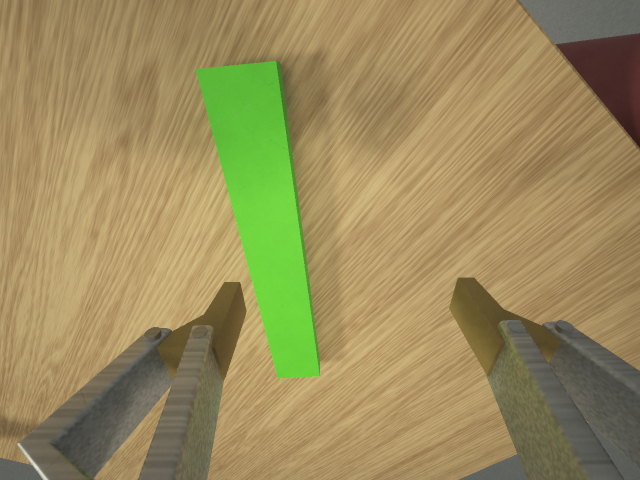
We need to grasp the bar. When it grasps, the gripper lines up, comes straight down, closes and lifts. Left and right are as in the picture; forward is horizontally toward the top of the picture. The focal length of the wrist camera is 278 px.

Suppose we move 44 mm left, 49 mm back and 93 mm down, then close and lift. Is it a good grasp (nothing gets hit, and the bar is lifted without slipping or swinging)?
Yes.

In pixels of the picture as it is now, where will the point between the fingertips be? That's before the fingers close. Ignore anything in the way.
(279, 263)

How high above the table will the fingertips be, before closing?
9 mm
